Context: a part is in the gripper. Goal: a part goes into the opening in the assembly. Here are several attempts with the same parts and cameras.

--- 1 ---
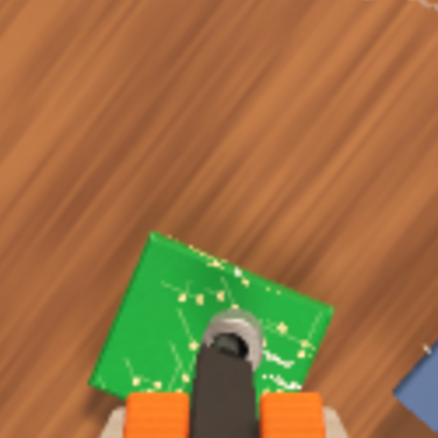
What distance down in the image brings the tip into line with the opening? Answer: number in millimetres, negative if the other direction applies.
0.5

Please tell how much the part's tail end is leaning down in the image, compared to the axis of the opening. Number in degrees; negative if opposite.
0

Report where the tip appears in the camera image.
(224, 347)

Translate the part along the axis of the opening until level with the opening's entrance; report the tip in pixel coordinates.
(224, 346)

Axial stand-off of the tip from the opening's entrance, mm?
Can't tell exactly from nearly end-on: probably 0 to 11 mm. A look from the side would help.

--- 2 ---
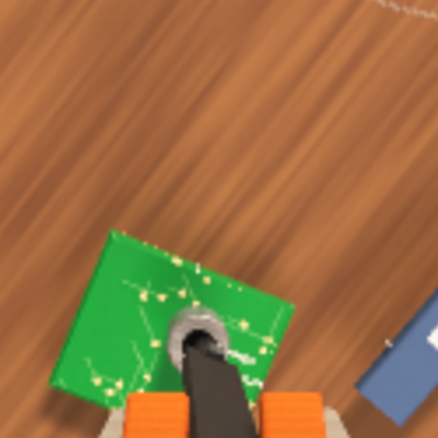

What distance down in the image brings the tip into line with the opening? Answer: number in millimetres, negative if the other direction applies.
-0.8

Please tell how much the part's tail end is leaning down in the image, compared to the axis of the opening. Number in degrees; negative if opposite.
0

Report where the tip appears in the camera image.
(207, 352)

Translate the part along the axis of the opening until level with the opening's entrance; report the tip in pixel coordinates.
(207, 351)

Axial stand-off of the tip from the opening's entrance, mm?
Can't tell exactly from nearly end-on: probably 0 to 10 mm. A look from the side would help.

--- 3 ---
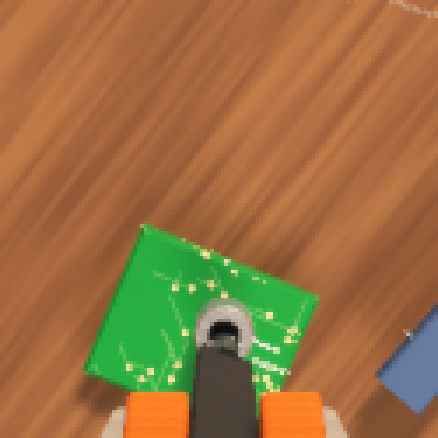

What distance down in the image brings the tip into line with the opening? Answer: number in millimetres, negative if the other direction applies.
0.0

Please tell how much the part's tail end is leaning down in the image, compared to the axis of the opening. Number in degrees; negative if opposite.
0

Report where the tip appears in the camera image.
(224, 347)

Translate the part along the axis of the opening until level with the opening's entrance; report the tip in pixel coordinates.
(224, 336)

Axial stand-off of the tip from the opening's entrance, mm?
Can't tell exactly from nearly end-on: probably 0 to 21 mm. A look from the side would help.

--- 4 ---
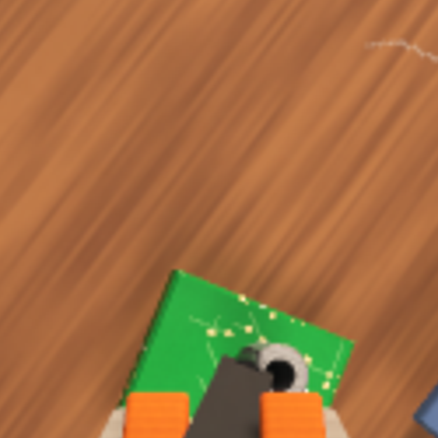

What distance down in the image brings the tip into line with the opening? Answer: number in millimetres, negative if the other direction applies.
2.2

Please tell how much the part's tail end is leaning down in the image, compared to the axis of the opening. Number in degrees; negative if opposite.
5

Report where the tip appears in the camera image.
(248, 361)

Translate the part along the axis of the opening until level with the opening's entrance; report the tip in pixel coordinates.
(245, 361)

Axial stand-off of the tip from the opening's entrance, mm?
Can't tell exactly from nearly end-on: probably 0 to 12 mm. A look from the side would help.

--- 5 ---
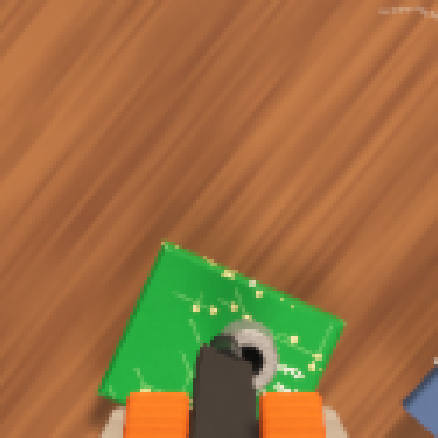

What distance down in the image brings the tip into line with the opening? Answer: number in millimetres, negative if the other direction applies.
2.1

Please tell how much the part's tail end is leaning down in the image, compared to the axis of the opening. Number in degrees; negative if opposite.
0

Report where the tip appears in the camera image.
(224, 348)

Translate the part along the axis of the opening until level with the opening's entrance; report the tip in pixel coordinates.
(224, 347)

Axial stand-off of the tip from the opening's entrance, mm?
Can't tell exactly from nearly end-on: probably 0 to 11 mm. A look from the side would help.

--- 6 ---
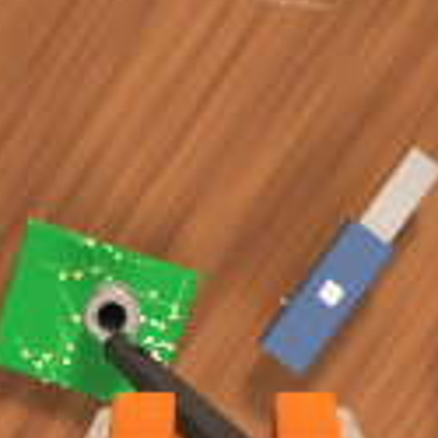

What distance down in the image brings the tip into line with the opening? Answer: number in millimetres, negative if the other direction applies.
-0.2

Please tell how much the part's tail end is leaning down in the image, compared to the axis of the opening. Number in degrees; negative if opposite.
0

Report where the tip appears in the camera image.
(119, 346)

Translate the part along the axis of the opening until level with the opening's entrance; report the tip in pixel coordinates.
(118, 318)

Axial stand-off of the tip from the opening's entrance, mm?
Can't tell exactly from nearly end-on: probably 14 to 38 mm. A look from the side would help.

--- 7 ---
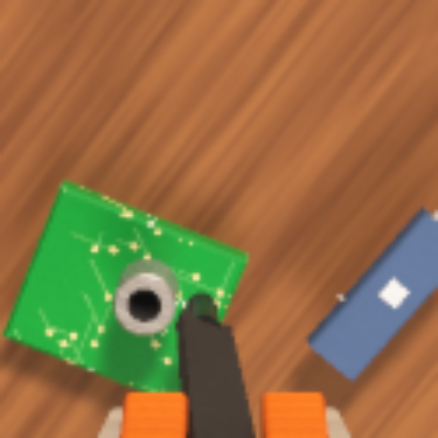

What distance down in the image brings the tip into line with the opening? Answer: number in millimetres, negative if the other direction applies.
0.1

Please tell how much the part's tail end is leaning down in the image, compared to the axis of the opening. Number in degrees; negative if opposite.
1

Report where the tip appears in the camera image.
(201, 306)

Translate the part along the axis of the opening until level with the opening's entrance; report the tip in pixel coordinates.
(201, 304)

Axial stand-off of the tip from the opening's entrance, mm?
Can't tell exactly from nearly end-on: probably 0 to 11 mm. A look from the side would help.

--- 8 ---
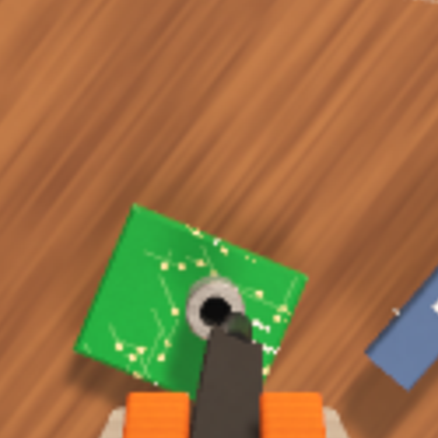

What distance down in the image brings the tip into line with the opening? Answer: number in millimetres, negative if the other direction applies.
-0.5

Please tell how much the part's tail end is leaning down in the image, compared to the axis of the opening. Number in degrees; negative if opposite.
4

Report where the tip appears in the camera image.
(236, 326)

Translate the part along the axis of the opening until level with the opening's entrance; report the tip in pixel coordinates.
(233, 315)

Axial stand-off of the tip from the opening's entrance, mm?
Can't tell exactly from nearly end-on: probably 0 to 23 mm. A look from the side would help.
